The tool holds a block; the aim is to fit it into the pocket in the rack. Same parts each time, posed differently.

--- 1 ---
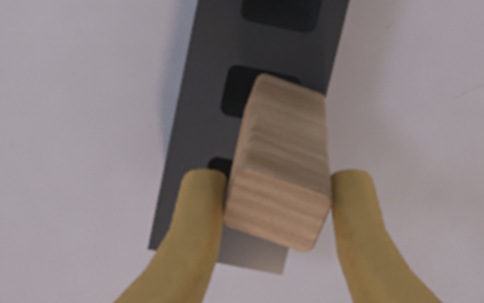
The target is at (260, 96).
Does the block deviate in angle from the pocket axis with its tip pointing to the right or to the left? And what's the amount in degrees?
Right, 3°

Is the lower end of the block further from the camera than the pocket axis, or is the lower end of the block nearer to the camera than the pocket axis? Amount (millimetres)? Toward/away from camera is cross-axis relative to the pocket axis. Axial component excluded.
Further, 2 mm

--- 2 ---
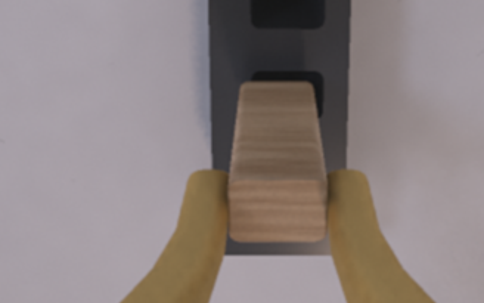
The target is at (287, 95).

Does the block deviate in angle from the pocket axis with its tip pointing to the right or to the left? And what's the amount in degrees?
0°

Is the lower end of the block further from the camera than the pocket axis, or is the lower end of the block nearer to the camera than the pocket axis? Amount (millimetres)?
Nearer, 1 mm

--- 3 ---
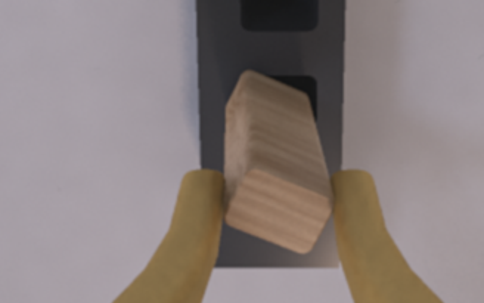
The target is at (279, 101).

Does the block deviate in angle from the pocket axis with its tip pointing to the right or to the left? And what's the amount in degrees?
Left, 3°

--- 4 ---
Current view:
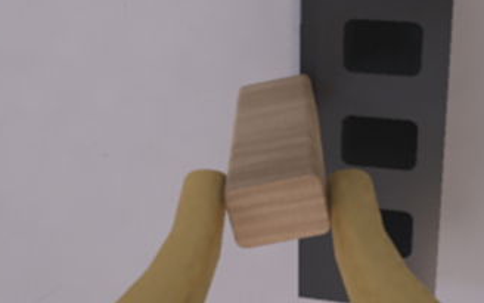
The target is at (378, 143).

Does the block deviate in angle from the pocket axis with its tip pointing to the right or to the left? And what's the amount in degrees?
Left, 11°

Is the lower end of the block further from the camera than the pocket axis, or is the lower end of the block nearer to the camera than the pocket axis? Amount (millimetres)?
Nearer, 3 mm

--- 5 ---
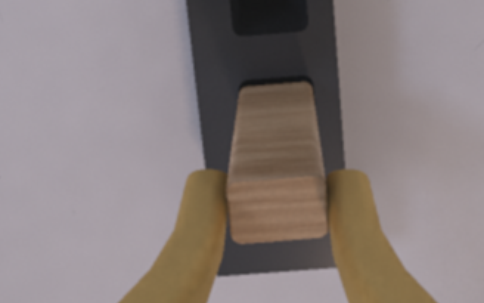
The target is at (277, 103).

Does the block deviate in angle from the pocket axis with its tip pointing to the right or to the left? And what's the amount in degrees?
0°

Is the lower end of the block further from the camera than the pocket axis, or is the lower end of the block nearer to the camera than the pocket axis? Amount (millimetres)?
0 mm

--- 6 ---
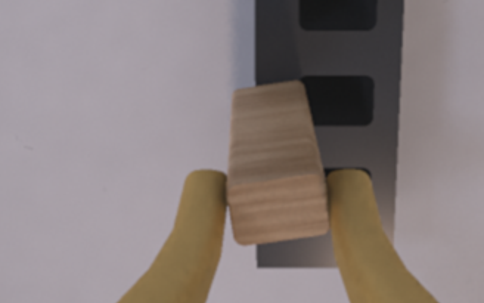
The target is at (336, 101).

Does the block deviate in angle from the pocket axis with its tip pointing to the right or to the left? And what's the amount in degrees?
Left, 3°

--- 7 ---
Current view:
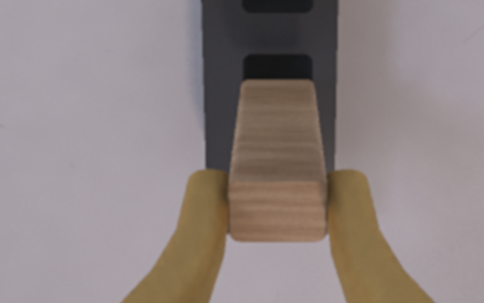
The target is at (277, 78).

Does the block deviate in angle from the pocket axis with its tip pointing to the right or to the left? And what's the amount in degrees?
0°

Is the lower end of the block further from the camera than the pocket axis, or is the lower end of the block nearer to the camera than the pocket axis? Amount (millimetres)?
0 mm

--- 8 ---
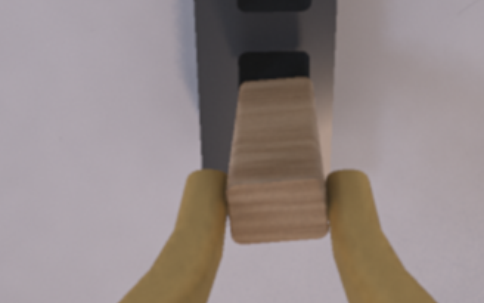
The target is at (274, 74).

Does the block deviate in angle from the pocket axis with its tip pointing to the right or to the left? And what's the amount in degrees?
Right, 2°

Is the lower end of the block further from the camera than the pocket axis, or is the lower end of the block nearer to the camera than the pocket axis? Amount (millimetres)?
0 mm
